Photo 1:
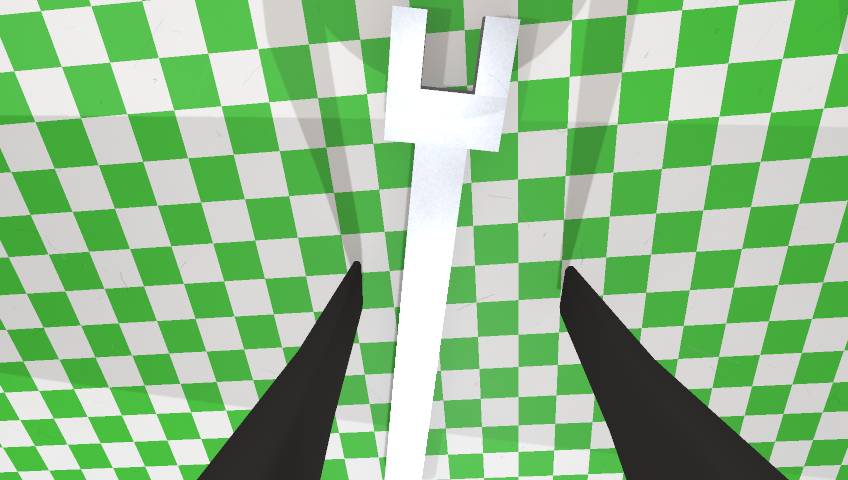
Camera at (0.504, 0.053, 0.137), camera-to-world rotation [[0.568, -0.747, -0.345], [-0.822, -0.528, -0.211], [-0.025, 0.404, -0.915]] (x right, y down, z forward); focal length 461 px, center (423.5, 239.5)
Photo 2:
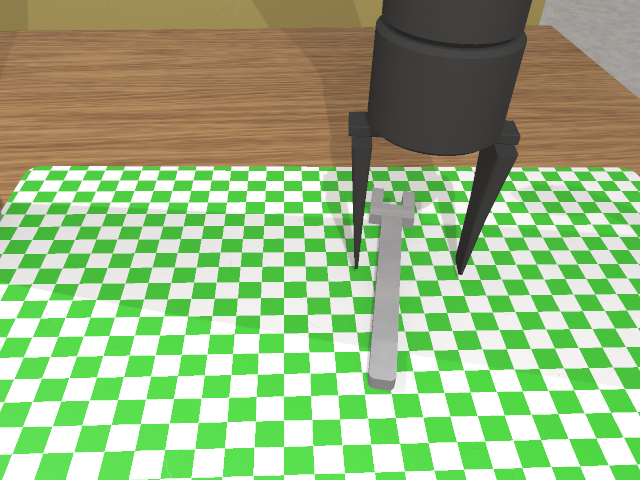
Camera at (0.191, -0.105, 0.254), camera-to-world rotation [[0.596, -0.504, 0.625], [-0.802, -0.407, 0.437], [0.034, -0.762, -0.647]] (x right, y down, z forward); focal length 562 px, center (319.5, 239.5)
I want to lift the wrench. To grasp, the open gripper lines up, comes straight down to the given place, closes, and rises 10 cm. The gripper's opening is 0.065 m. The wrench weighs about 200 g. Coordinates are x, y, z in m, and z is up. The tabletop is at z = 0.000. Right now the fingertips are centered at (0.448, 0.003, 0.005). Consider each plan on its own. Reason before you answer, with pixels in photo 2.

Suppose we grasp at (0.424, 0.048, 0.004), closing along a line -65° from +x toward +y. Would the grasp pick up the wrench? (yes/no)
Open fingertips: (283, 248) and (378, 264)
Their height above the table: 0.004 m
Way in: a finger hits the wrench at (380, 266).
Answer: no

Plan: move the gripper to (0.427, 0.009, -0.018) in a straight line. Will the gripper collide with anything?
Path of the gripper's tip: (407, 264) to (379, 302)
Height above the table: 0.005 m to -0.018 m
After 0.007 m, a finger hits the table at (351, 263).
Answer: Yes

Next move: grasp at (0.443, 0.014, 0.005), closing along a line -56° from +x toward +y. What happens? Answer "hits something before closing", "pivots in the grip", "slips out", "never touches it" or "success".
Open fingertips: (340, 259) and (438, 264)
Their height above the table: 0.005 m
Way in: clear.
The fingers overlap it by 0.004 m from their tips.
Width at the pads: 0.015 m
Once gripped, the pads press on it head-on.
Weight: about 200 g
Center of mass: (388, 263), 0.002 m horizontally from the middle of where it's gripped
The pads can hold that.
Answer: success

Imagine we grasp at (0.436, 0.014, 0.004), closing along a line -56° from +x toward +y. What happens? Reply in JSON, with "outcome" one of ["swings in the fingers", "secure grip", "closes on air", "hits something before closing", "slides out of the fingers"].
Open fingertips: (334, 265) and (433, 271)
Their height above the table: 0.004 m
Way in: clear.
The fingers overlap it by 0.005 m from their tips.
Width at the pads: 0.015 m
Once gripped, the pads press on it head-on.
Weight: about 200 g
Center of mass: (388, 263), 0.004 m horizontally from the middle of where it's gripped
The pads can hold that.
Answer: {"outcome": "secure grip"}

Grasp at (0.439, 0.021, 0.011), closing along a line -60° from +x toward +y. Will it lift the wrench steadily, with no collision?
Open fingertips: (329, 248) and (428, 258)
Their height above the table: 0.011 m
Way in: clear.
Between the pads: nothing. They close 0.002 m short of it.
Answer: No.

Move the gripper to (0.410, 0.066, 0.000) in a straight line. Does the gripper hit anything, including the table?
Path of the gripper's tip: (407, 264) to (296, 260)
Height above the table: 0.005 m to 0.000 m
After 0.037 m, a finger hits the wrench at (400, 250).
Answer: Yes.
